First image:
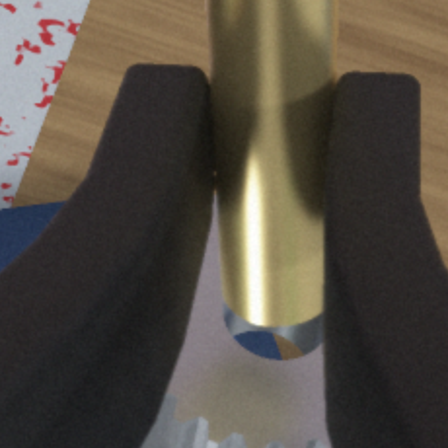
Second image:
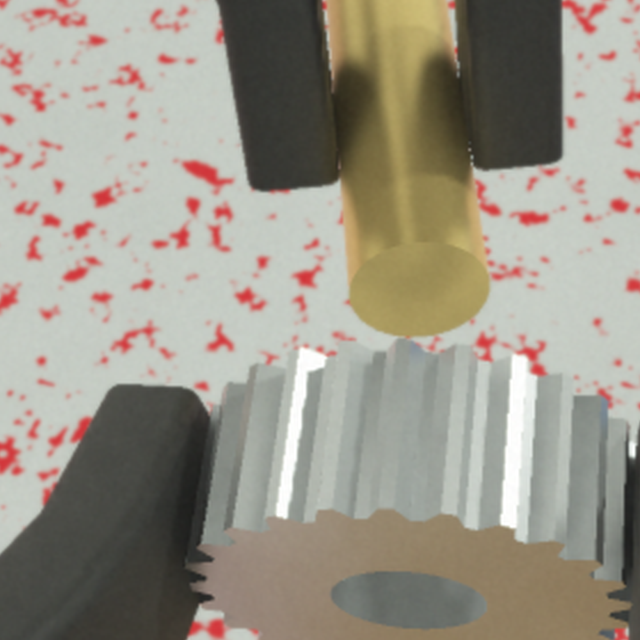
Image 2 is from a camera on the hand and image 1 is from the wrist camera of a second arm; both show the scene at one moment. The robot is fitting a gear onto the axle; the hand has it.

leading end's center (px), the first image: (277, 311)
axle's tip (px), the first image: (278, 284)
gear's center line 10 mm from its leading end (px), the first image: (263, 364)
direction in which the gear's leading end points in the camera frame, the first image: [0.17, -0.71, -0.68]
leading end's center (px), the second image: (423, 445)
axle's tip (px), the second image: (419, 291)
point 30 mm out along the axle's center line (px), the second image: (459, 638)
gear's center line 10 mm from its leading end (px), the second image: (411, 570)
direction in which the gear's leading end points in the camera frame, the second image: [0.06, -0.85, 0.52]
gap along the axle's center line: 9.8 mm
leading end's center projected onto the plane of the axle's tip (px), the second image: (413, 344)
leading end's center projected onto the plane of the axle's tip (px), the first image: (275, 238)
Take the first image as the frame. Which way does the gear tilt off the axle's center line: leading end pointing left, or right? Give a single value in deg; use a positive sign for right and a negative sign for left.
9.2
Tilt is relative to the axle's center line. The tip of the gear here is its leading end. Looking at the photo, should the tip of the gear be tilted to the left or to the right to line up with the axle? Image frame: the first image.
To the left.
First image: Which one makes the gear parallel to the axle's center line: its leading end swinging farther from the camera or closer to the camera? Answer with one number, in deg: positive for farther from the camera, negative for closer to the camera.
11.6
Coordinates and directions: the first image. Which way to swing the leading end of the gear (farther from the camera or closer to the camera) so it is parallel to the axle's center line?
farther
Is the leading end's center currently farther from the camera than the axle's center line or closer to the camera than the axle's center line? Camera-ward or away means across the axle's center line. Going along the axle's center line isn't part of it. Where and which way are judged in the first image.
farther
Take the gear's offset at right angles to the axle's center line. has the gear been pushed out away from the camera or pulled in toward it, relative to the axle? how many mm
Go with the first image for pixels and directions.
pushed out away from the camera, 6.2 mm
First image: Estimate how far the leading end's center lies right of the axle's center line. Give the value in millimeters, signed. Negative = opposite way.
-0.2
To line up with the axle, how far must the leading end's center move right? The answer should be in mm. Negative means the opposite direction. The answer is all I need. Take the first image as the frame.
0.2
